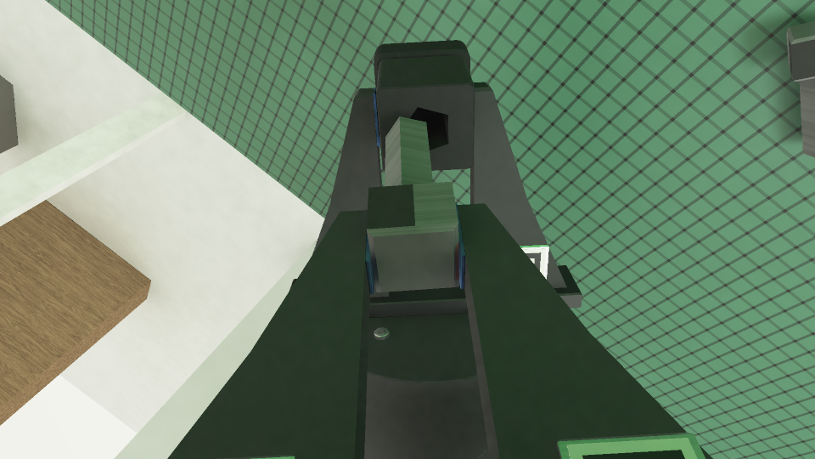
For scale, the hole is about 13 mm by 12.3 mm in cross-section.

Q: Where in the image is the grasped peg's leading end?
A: (408, 135)
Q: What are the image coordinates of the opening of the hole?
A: (426, 130)
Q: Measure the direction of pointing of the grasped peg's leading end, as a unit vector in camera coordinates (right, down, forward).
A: [-0.04, -0.64, 0.77]
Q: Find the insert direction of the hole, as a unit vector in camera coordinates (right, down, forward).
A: [-0.02, -0.56, 0.83]
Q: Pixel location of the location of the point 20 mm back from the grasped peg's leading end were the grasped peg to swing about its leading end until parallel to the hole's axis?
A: (409, 173)
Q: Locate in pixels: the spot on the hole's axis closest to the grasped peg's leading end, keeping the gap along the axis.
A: (427, 134)
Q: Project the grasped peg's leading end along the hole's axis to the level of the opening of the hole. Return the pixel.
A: (408, 131)
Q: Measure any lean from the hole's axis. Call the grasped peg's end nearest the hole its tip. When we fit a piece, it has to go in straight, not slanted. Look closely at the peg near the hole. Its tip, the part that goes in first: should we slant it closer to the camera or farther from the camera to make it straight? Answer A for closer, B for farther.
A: B
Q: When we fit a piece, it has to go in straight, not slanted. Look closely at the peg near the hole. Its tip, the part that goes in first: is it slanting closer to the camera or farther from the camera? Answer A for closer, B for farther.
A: A
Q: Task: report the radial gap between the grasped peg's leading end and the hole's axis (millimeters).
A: 4.8
